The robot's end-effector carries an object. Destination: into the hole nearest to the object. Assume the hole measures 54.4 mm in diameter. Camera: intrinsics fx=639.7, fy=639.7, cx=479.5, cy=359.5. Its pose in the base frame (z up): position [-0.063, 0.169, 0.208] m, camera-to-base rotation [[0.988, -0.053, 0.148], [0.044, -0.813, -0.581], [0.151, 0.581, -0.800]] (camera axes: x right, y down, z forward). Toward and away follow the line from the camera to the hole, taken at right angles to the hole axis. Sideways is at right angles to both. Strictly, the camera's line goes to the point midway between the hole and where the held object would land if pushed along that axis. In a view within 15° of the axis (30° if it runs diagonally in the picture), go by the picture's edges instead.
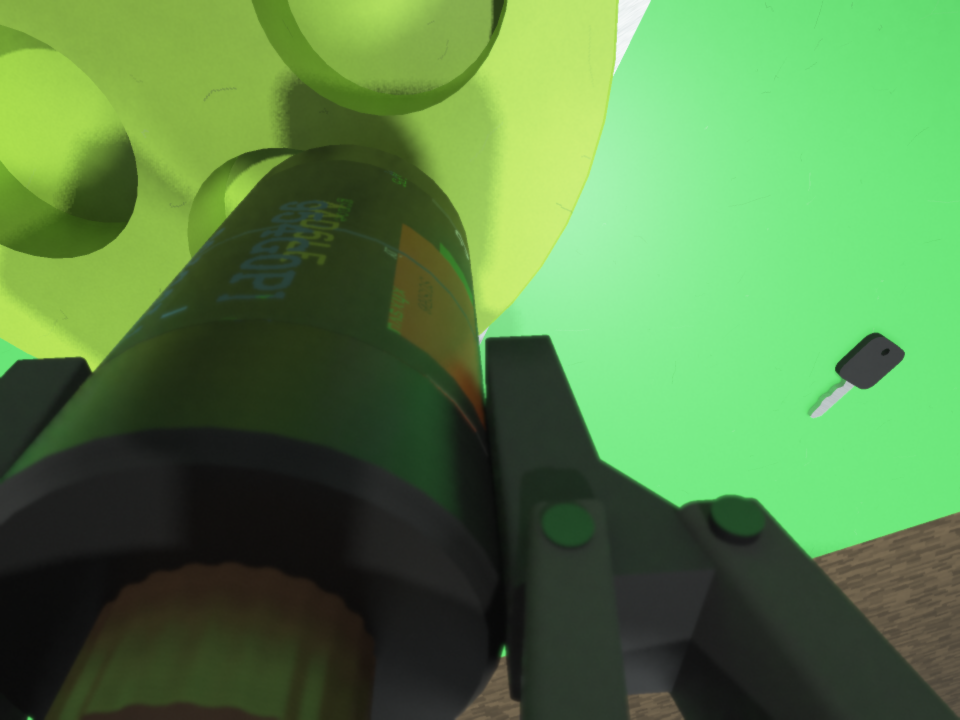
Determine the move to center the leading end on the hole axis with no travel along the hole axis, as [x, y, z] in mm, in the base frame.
[-19.0, -8.1, -2.7]
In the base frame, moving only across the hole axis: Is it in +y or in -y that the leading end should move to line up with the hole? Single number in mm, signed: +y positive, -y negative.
-8.1
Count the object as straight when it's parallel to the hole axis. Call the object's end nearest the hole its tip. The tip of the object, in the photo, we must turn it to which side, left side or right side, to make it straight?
right
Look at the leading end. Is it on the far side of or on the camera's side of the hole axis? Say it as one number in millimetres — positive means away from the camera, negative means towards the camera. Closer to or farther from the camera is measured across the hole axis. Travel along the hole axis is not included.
-16.8
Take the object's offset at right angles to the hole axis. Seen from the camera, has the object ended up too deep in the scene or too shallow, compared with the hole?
Too shallow
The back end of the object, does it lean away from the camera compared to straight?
No
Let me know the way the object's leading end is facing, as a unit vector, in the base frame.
[0.10, -0.08, -0.99]
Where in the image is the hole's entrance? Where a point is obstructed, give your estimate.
(295, 256)
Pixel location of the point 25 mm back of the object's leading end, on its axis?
(341, 309)
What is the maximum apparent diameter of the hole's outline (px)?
223
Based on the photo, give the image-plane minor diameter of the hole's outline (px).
188
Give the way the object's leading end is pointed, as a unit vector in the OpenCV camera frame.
[-0.05, -0.52, 0.85]
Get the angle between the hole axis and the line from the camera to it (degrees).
28
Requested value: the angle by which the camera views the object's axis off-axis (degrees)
23
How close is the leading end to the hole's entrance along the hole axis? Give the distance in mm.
19.0 mm
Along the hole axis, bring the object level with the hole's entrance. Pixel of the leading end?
(369, 229)
